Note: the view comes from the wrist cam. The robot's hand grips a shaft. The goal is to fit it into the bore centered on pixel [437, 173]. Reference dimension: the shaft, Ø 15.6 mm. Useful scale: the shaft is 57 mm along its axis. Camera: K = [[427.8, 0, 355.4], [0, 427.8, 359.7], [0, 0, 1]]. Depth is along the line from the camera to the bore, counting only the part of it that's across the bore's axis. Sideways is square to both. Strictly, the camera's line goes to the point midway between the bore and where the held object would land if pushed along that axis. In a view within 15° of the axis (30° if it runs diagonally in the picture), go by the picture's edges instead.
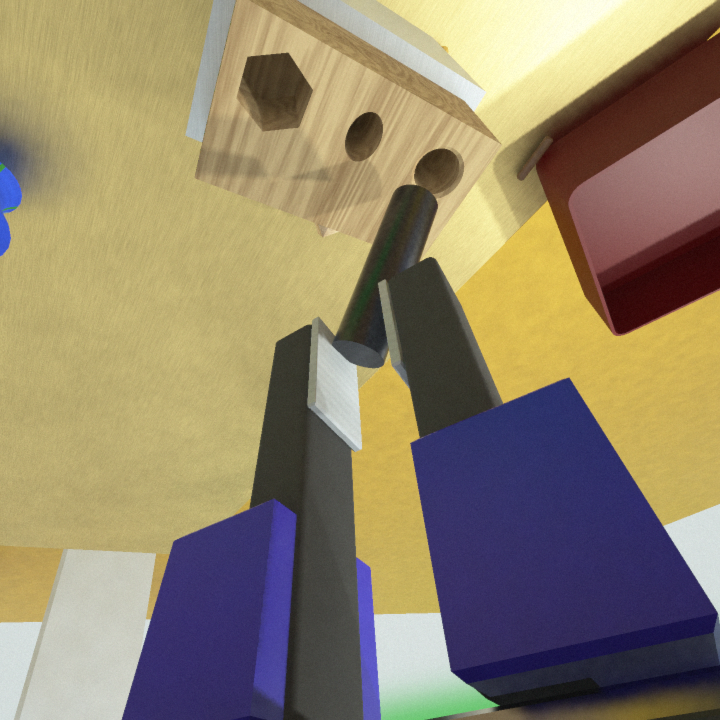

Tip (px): (414, 203)
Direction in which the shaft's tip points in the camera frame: [0.33, -0.87, 0.37]
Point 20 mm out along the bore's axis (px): (454, 202)
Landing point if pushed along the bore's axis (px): (404, 180)
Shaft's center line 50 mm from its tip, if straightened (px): (460, 305)
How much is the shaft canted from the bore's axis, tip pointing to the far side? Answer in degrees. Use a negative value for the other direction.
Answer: -1.3
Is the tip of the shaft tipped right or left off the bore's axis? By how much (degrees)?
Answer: Right, 32.4°
